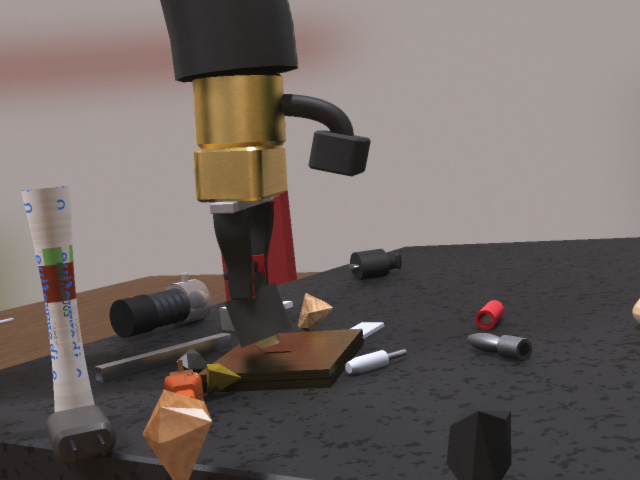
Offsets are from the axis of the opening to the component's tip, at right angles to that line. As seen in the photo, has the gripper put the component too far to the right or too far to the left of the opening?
It has put it too far to the left.

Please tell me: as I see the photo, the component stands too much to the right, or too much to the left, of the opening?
Too much to the left

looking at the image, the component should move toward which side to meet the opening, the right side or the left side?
the right side

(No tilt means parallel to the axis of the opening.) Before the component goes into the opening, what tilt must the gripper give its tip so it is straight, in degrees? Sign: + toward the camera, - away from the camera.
-10°

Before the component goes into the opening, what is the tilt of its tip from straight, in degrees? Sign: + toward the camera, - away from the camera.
+10°

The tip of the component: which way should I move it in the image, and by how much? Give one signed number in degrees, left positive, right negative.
15°
